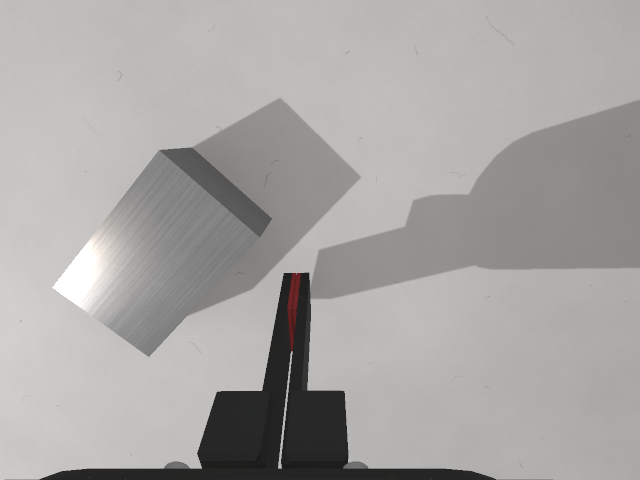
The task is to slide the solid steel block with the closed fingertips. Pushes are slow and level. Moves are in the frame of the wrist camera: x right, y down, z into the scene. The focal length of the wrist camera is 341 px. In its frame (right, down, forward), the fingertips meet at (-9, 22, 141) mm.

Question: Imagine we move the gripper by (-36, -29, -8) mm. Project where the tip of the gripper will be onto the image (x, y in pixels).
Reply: (204, 223)

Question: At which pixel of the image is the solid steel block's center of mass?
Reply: (170, 250)

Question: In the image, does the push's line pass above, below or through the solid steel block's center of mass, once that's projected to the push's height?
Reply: Above it

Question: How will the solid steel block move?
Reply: It slides, and turns counterclockwise by about 30° (seen from above).
